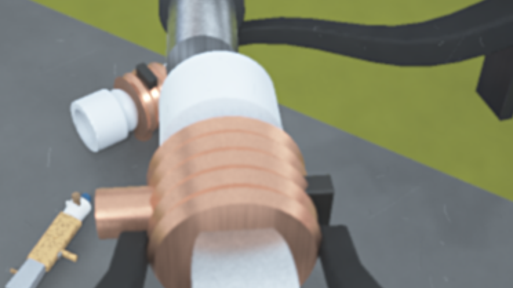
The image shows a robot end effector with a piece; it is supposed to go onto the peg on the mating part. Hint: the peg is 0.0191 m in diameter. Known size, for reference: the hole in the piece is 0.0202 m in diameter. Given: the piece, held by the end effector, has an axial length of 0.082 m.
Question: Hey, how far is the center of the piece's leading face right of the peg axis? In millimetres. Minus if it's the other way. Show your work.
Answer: Leading end at (217, 101), peg at (202, 68)
Gap along the axis ≈ 16.5 mm
Pushed straight on, it lands at (215, 63)
Its miss has a component of 12.9 px right
Scale that way ≈ 3.89 px/mm
Offset = 12.9 / 3.89 = 3.3 mm
Final answer: 3.3
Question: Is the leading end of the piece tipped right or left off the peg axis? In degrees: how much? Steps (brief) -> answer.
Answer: Leading end at (217, 101)
50 mm back along its center line: (235, 254)
If it were straight, that would be at (222, 253)
The difference has a component of 12.5 px right
At about 5.15 px/mm, that's 12.5 / 5.15 = 2.4 mm
Its rear end leans asin(2.4 / 50) = 3° that way, so its leading end points left
Final answer: left, 3 degrees
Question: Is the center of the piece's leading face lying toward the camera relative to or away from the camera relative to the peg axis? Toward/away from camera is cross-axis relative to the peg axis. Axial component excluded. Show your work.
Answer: Leading end at (217, 101), peg at (202, 68)
Gap along the axis ≈ 16.5 mm
Pushed straight on, it lands at (215, 63)
Its miss has a component of 4.6 px toward the camera
Scale that way ≈ 3.38 px/mm
Offset = 4.6 / 3.38 = 1.4 mm
Final answer: toward
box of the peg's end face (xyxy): [165, 35, 239, 99]
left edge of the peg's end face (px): (165, 69)
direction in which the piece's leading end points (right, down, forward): [-0.08, -0.73, 0.68]
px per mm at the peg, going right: 3.9
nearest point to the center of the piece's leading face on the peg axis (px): (203, 106)
